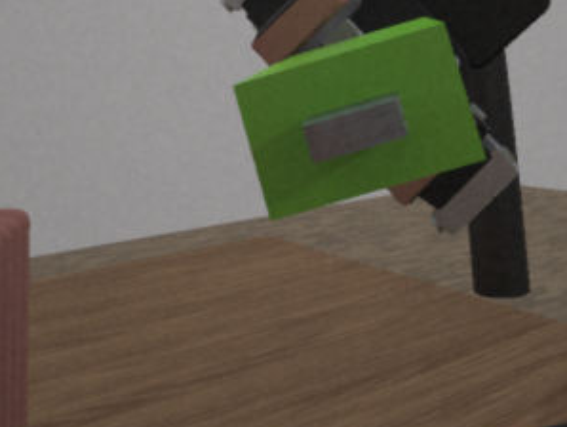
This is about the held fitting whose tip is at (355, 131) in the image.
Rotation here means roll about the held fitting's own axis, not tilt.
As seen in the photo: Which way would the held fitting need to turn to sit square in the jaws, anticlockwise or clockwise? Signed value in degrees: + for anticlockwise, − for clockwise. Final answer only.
28
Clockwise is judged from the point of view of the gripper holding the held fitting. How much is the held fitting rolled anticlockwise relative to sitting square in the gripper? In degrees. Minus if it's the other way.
28
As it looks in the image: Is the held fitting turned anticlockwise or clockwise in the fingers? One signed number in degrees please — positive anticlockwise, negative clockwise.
-28
